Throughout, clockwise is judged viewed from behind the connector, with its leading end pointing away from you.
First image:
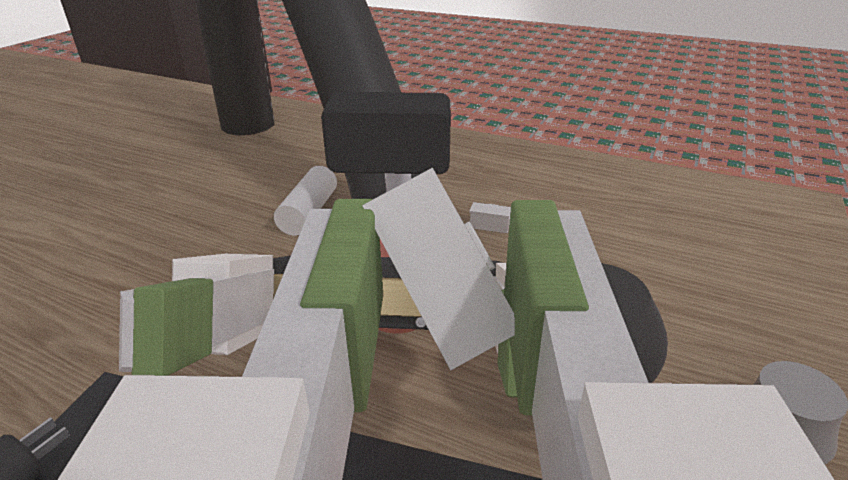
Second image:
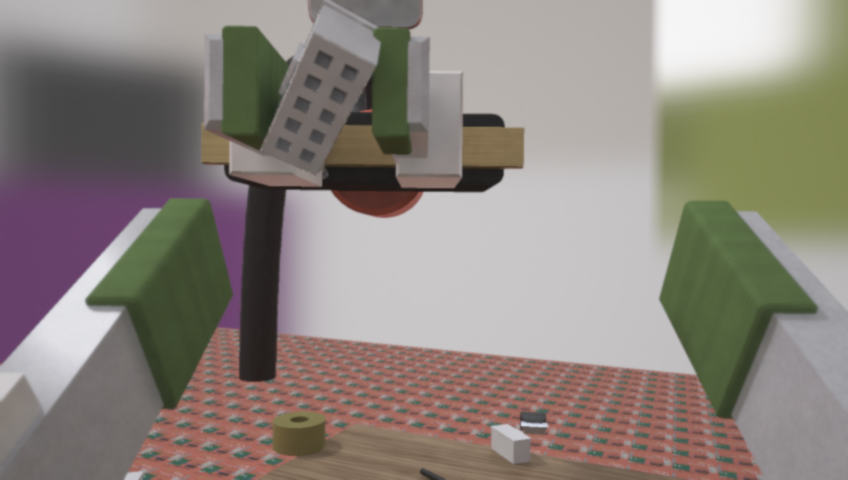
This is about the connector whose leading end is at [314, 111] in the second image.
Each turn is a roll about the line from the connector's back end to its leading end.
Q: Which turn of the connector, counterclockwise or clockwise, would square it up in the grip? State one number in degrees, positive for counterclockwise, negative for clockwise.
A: -29
